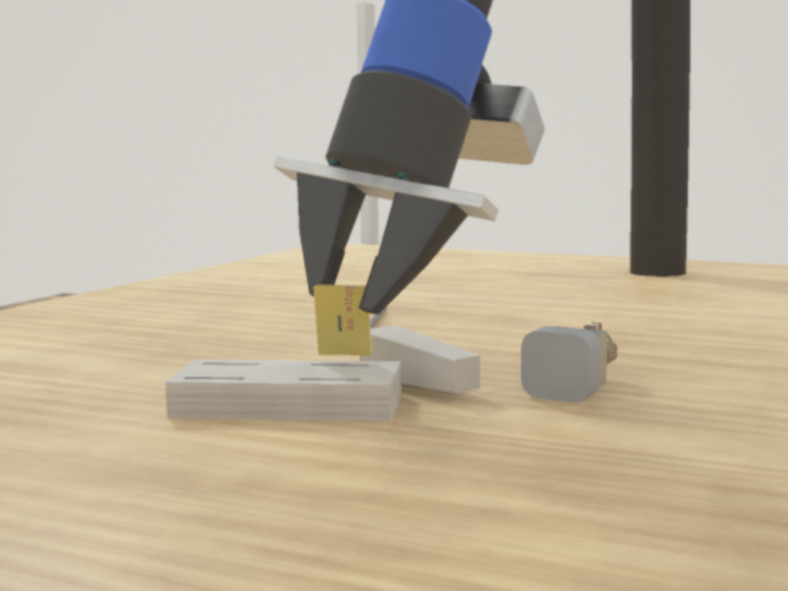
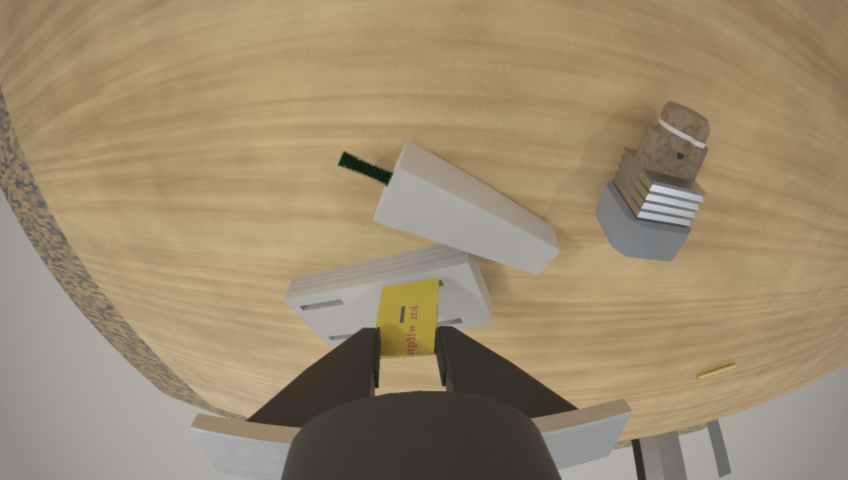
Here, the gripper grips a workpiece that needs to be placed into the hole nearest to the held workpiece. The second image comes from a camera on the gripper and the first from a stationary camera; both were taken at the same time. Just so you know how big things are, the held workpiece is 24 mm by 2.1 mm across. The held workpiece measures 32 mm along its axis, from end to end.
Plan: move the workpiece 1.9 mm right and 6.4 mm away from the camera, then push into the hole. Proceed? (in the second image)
No. Tilt the workpiece's rear end 2 degrees left and 6 degrees towards the camera, pivoting on its leading end. Roll it 2 degrees counterclockwise, as seen from its rear end. Then make that move, and slide it straight in.
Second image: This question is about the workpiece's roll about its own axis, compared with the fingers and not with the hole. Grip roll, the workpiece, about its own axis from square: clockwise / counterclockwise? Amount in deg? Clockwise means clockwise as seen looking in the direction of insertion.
22 degrees counterclockwise
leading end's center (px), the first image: (345, 354)
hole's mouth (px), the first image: (339, 365)
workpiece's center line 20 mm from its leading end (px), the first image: (342, 311)
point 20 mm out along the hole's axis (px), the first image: (338, 320)
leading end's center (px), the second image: (410, 283)
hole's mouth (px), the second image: (413, 288)
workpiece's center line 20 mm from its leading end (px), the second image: (405, 327)
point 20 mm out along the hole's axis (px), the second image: (408, 327)
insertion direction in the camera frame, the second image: [0.08, -0.65, 0.76]
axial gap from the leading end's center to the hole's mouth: 3.1 mm
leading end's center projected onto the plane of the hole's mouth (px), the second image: (410, 277)
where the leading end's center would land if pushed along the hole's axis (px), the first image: (345, 361)
